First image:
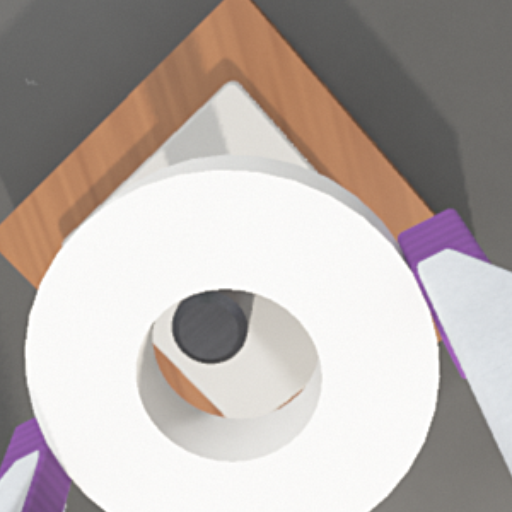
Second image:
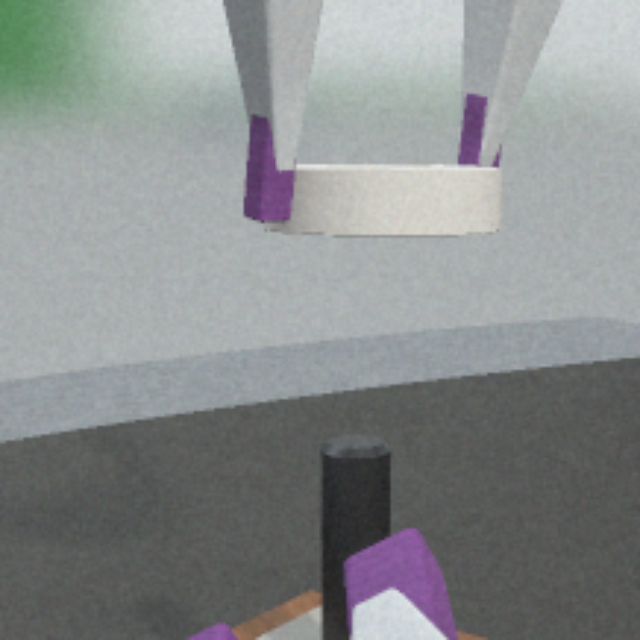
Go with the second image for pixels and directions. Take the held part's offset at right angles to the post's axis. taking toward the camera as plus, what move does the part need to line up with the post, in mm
+18.2 mm
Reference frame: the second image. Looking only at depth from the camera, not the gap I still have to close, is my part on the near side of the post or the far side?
It's on the far side.
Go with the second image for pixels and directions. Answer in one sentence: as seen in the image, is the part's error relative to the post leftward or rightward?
Its error is rightward.
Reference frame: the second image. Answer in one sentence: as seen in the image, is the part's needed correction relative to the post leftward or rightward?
Its needed correction is leftward.
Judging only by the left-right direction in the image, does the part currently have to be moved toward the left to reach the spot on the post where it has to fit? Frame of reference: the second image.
Yes
